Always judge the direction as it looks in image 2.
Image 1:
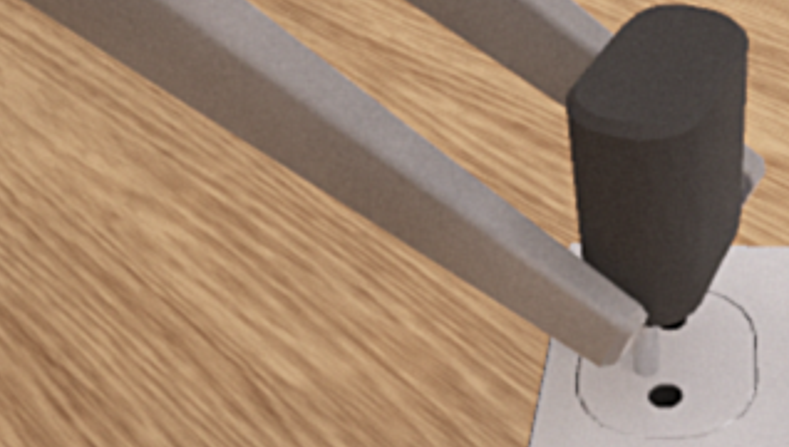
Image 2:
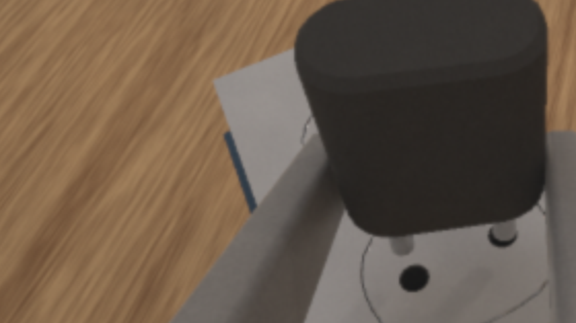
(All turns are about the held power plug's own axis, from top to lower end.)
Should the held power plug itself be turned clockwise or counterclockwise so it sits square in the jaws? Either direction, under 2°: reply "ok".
Clockwise
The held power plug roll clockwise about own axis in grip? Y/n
No
